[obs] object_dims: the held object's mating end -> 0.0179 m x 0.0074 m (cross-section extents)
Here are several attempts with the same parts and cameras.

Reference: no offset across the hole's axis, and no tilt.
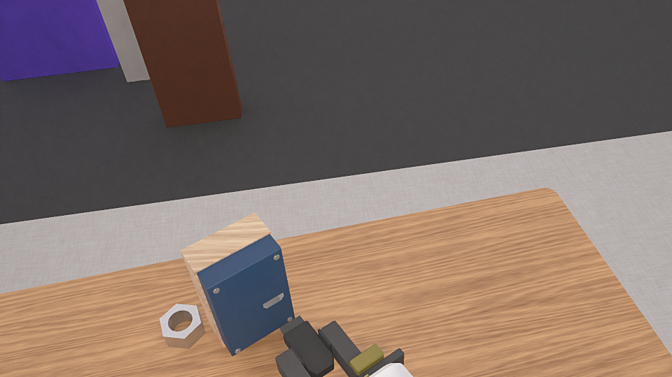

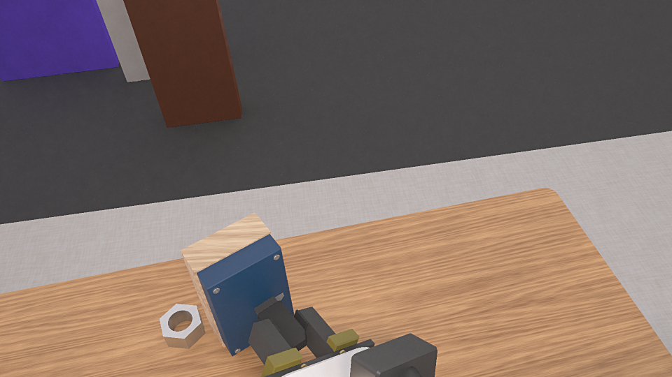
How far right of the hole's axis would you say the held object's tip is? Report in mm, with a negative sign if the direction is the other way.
-7.1

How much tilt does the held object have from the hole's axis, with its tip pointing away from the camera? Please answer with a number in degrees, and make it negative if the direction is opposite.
2

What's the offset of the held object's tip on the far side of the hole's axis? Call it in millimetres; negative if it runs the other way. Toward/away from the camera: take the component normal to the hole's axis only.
-4.7
